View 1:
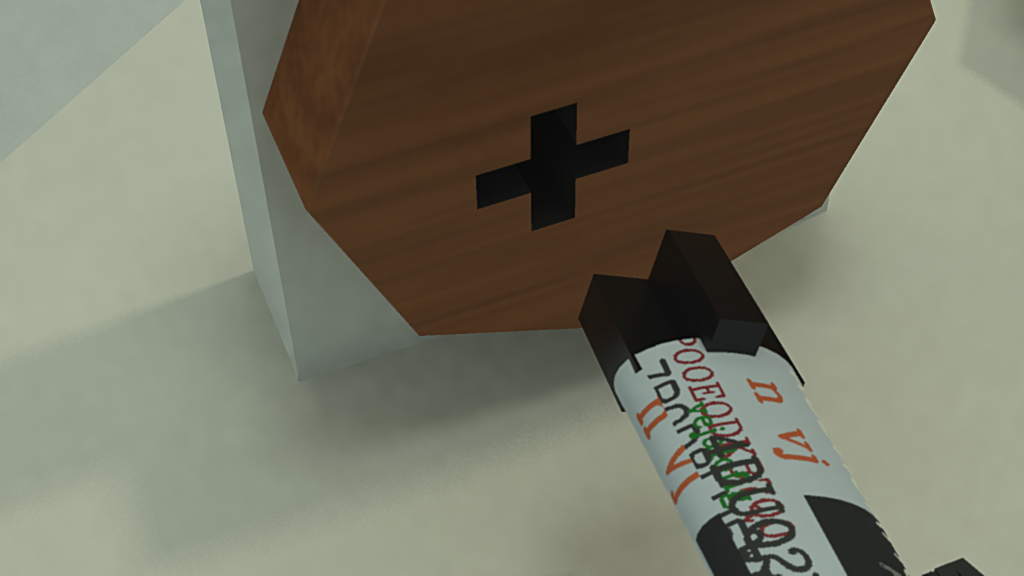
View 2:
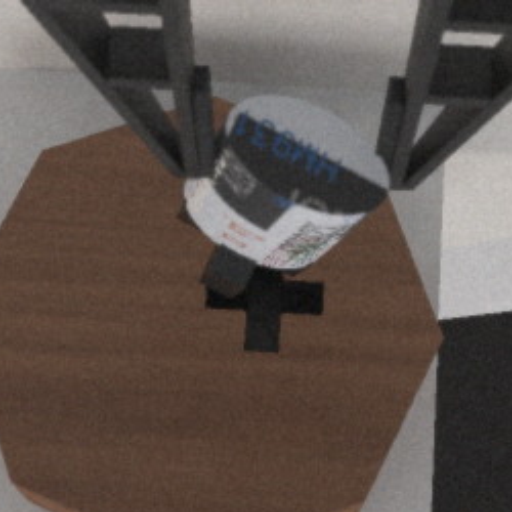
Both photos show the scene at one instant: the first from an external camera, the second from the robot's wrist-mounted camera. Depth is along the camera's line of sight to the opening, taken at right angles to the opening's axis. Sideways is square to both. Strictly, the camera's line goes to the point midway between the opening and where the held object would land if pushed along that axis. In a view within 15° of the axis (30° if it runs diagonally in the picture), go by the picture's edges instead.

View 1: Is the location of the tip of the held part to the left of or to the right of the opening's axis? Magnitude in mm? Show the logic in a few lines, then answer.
Leading end at (662, 300), opening at (553, 169)
Gap along the axis ≈ 26.8 mm
Pushed straight in, it lands at (583, 169)
Its miss has a component of 25.5 px to the right
Scale that way ≈ 6.91 px/mm
Offset = 25.5 / 6.91 = 3.7 mm
Answer: 3.7 mm right
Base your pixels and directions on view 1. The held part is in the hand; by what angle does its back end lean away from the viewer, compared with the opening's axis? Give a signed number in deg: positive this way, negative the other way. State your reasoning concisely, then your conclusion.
If it were straight, the held part would be seen about 56° from end-on
It's seen about 40° from end-on
Its back end leans 56 - 40 = 16° toward the viewer, so its leading end points away from the viewer
Answer: -16
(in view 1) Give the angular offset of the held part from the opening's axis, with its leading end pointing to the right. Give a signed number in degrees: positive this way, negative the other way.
2
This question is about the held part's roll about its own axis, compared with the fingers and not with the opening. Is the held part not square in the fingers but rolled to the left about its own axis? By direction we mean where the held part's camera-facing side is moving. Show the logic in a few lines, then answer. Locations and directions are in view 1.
Across its leading end, its midline runs from (586, 293) to (735, 307)
Square in the fingers, that would run from (583, 319) to (740, 282)
So it's rolled about 22° to the right
Answer: No
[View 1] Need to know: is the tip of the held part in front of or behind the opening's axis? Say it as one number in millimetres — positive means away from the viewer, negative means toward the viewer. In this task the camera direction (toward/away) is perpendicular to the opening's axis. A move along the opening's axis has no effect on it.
3.7
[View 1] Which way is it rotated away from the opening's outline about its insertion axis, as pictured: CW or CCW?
CW
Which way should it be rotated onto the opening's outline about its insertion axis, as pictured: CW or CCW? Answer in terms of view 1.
CCW
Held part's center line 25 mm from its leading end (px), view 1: (722, 413)
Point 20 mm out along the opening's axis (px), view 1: (610, 266)
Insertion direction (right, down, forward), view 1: [-0.38, -0.71, 0.60]
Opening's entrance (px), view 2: (264, 295)
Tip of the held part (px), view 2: (241, 232)
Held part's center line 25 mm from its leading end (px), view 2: (259, 212)
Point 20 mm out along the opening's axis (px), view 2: (266, 258)
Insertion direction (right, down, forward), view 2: [-0.01, 0.16, 0.99]
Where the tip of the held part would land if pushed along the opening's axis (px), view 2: (241, 284)
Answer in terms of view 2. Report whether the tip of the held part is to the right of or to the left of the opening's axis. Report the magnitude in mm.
4.7 mm left
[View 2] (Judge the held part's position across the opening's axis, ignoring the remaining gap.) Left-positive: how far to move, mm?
-4.7 mm
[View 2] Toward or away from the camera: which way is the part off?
Away from the camera
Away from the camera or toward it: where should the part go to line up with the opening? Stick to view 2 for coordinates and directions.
Toward it
